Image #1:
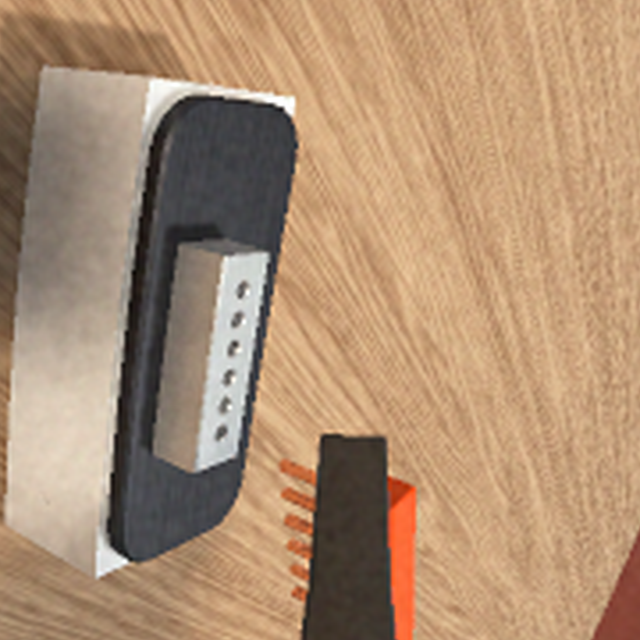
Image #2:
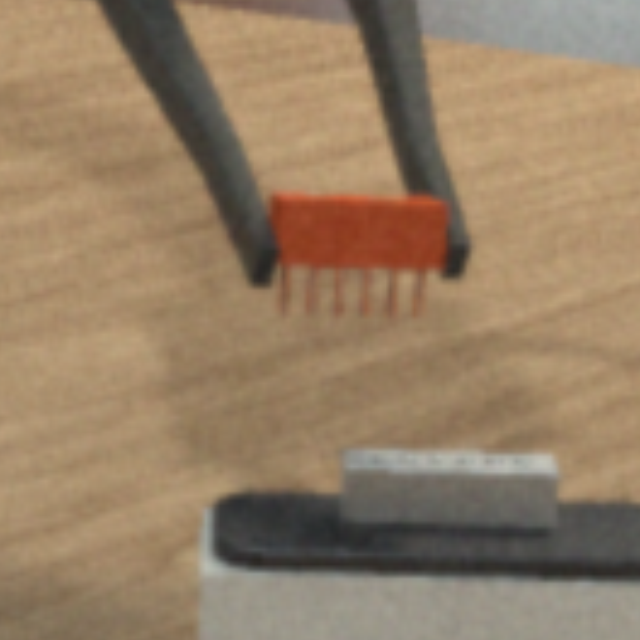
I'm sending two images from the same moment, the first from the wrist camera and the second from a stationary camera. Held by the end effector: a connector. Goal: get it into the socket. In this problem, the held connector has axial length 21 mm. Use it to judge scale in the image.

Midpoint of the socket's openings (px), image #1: (231, 363)
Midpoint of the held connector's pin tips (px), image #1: (289, 531)
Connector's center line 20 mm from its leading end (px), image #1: (398, 582)
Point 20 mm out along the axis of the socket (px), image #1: (331, 401)
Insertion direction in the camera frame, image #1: [-0.85, -0.35, 0.40]
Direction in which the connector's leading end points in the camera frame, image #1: [-0.81, -0.33, 0.48]
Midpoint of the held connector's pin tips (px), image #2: (350, 316)
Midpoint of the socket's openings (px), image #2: (450, 460)
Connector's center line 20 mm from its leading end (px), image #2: (359, 203)
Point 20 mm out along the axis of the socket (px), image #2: (455, 349)
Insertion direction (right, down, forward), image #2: [-0.04, 0.97, 0.25]
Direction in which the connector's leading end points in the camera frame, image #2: [-0.08, 0.98, 0.17]
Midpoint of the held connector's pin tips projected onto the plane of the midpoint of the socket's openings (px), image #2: (345, 441)
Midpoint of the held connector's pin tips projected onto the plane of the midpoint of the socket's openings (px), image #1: (176, 478)
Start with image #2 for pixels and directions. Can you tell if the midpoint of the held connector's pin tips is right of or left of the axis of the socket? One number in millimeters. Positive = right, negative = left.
-19
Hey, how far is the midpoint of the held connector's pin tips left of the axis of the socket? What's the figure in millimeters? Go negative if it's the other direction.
19
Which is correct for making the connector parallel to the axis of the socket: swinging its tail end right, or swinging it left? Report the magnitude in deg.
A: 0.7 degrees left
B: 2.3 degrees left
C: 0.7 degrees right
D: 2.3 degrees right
B
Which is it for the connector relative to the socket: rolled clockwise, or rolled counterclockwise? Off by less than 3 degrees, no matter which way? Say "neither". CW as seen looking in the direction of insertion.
Counterclockwise
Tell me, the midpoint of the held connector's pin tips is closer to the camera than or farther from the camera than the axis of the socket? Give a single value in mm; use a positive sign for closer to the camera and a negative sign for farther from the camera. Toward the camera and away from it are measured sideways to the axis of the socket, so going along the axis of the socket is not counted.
-10
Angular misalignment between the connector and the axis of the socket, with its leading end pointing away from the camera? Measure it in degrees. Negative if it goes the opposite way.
-4.6
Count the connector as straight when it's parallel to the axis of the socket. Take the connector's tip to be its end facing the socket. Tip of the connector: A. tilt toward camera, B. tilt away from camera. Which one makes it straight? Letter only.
B
